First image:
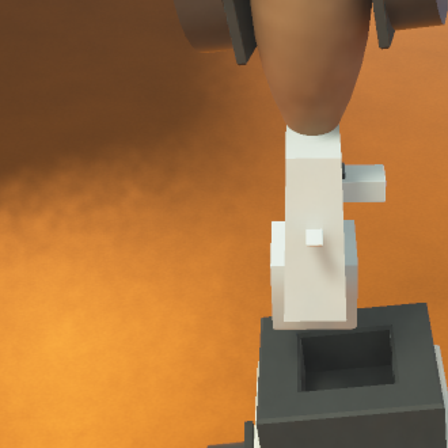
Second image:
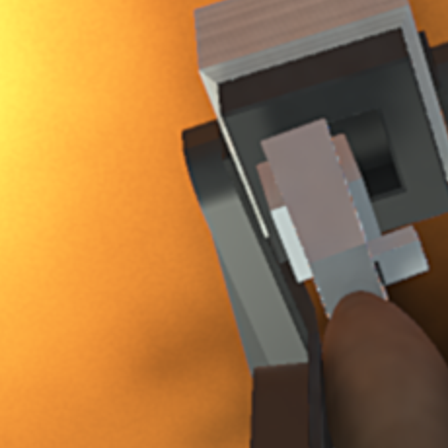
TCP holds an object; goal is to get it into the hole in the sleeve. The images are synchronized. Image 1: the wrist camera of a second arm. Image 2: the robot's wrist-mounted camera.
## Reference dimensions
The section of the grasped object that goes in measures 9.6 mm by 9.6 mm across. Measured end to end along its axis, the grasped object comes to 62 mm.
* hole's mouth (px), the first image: [346, 357]
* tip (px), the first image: [314, 306]
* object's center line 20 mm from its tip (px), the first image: [312, 153]
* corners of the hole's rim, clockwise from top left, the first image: [300, 335], [389, 326], [395, 381], [300, 389]
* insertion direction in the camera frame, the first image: [0.10, 0.80, 0.59]
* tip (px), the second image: [312, 182]
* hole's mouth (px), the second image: [342, 165]
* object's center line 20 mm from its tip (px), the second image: [353, 297]
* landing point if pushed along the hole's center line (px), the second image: [307, 153]
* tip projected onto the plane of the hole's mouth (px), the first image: [319, 345]
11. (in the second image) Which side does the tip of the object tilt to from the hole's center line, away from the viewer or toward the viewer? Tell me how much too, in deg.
toward, 1°
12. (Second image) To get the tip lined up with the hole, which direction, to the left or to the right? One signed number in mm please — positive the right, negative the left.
4
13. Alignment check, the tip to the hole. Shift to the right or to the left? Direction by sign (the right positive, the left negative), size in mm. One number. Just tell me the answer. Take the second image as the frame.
4
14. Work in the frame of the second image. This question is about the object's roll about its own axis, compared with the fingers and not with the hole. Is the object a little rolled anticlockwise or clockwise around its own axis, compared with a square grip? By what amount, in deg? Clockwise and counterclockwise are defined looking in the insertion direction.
anticlockwise, 11°
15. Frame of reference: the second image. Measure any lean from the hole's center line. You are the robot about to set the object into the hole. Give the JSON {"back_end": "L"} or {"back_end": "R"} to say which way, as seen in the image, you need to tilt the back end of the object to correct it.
{"back_end": "L"}
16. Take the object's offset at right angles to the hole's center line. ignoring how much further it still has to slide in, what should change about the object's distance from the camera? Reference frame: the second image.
make it farther
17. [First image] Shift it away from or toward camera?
Toward
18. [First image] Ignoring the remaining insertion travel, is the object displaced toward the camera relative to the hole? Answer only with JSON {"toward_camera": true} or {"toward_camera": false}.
{"toward_camera": false}
